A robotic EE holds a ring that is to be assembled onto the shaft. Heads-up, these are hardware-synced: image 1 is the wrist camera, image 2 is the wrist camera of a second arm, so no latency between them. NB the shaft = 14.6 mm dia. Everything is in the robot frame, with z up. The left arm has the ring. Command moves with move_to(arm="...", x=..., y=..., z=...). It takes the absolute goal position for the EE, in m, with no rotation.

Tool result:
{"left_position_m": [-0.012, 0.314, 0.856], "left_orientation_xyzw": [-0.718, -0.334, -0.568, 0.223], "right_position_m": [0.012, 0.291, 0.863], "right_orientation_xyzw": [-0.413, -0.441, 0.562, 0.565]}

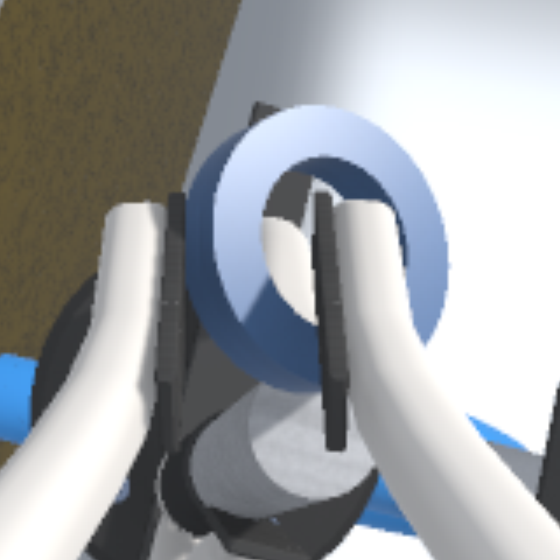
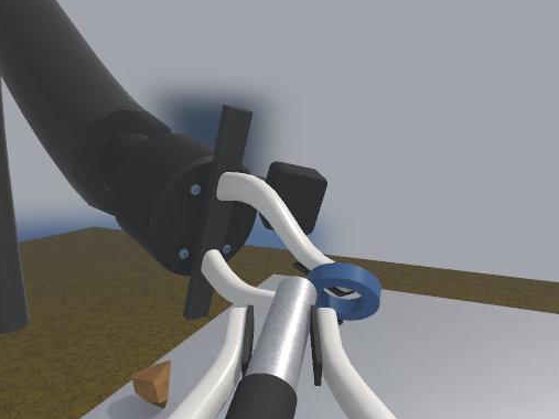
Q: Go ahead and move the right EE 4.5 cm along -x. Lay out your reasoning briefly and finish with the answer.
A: Now at [0.012, 0.291, 0.863]
Move by [-0.045, 0.000, 0.000]
x: 0.012 - 0.045 = -0.033
y: 0.291 + 0.000 = 0.291
z: 0.863 + 0.000 = 0.863
Final answer: move_to(arm="right", x=-0.033, y=0.291, z=0.863)

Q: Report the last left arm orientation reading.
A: [-0.718, -0.334, -0.568, 0.223]
